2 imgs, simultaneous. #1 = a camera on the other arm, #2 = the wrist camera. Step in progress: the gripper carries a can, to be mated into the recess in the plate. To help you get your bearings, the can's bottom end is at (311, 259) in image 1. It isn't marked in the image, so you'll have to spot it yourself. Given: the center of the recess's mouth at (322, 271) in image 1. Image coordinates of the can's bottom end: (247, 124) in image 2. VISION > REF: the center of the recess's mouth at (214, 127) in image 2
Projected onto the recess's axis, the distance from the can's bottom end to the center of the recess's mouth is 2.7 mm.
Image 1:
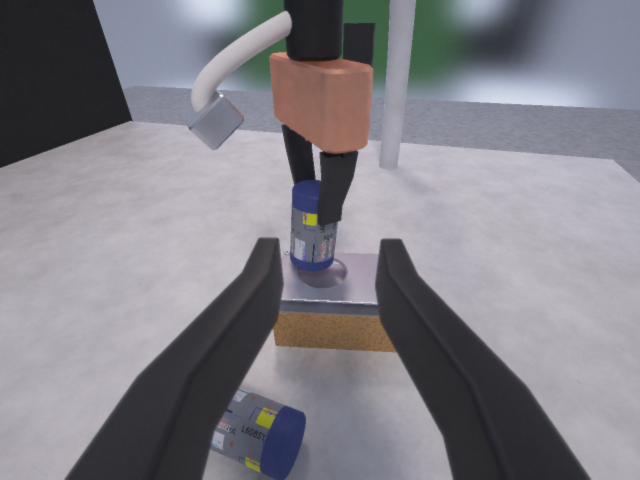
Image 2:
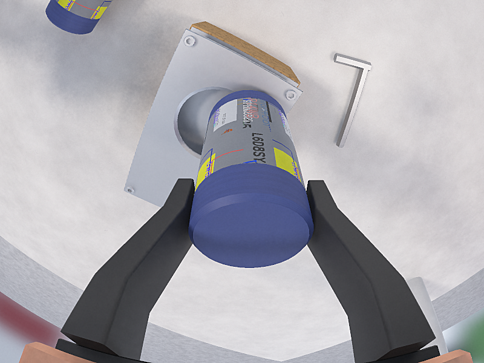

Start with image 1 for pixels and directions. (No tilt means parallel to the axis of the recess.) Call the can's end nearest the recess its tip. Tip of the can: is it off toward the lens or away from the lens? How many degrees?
Toward the lens, 4°
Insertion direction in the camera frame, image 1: [0.01, 0.82, 0.57]
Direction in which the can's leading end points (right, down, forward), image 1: [-0.07, 0.86, 0.51]
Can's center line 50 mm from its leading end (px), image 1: (314, 219)
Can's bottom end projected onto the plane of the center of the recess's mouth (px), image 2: (247, 122)
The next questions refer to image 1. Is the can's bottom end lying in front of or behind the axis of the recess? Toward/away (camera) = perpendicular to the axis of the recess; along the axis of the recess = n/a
Behind
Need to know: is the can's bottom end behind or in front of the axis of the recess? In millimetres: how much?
Behind, 17.8 mm
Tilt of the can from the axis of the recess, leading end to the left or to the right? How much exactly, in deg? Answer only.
Left, 5 degrees
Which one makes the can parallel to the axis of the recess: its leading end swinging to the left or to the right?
Right
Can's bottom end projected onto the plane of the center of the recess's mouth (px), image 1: (311, 261)
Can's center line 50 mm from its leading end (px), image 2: (249, 179)
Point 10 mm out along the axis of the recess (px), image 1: (322, 264)
